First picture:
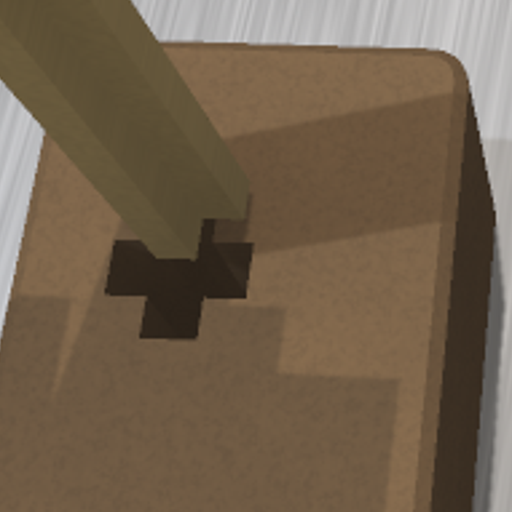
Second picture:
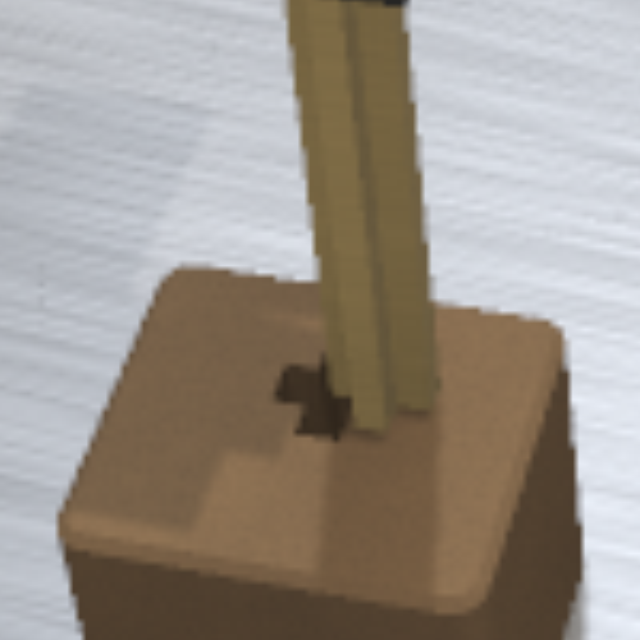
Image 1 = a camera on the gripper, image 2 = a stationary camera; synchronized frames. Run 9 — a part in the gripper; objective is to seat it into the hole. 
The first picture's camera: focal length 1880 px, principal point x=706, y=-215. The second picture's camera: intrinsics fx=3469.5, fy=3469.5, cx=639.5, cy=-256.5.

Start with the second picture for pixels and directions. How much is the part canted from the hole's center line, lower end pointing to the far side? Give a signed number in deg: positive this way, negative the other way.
-2
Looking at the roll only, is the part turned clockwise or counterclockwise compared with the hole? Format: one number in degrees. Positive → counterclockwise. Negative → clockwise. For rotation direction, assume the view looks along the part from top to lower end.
0
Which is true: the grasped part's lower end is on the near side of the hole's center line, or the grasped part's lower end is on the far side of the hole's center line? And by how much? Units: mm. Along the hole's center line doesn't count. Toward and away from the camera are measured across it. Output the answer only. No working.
near side, 2.7 mm
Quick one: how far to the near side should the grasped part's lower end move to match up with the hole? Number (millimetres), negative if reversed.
-2.7
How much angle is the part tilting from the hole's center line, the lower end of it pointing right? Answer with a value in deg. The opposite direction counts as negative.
-1
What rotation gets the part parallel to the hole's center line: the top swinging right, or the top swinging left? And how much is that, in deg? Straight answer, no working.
left, 1 deg
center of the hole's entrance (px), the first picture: x=179, y=268
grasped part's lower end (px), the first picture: x=186, y=199
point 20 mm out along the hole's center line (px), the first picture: x=134, y=206
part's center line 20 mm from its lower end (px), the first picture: x=134, y=129
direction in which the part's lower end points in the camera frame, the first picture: [0.01, 0.52, 0.85]
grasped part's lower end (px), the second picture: x=386, y=390
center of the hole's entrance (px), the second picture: x=334, y=390
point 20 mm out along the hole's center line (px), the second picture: x=318, y=284
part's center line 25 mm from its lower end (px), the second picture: x=371, y=248
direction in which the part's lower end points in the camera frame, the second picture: [0.03, 0.79, 0.62]
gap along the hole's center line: 1.8 mm
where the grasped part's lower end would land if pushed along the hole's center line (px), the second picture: x=387, y=399
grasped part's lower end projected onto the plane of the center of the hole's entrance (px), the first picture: x=190, y=204
